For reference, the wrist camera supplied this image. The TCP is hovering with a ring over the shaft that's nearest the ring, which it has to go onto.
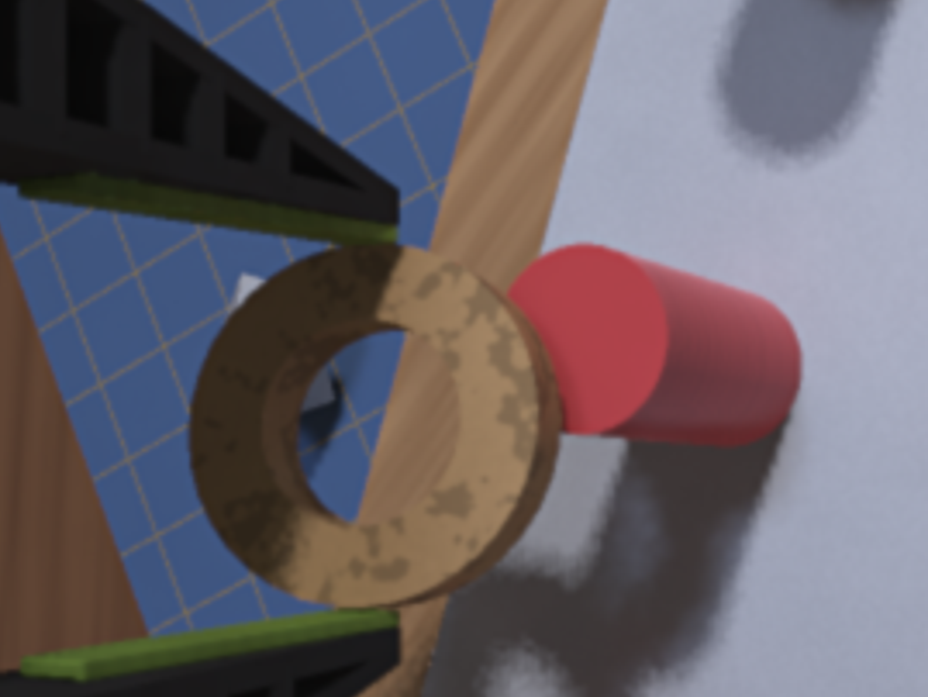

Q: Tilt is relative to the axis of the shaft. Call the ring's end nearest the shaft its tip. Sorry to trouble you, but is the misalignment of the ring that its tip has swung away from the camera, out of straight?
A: Yes
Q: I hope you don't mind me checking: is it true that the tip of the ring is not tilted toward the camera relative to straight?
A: Yes
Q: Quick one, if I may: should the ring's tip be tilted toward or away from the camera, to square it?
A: Toward
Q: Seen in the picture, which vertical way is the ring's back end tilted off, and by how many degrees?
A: Up, 6°
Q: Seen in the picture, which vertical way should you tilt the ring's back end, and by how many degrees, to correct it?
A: Down, 6°
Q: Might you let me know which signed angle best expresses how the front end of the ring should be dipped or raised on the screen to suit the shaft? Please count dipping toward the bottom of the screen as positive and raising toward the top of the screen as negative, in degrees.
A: -6°
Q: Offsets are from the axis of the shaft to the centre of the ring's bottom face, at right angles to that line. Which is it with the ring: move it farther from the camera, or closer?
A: Move it closer to the camera, 16.0 mm.
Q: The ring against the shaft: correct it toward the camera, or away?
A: toward the camera
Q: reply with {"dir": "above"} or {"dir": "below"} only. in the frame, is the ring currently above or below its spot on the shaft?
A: {"dir": "below"}
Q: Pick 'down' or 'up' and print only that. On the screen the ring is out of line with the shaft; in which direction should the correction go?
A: up
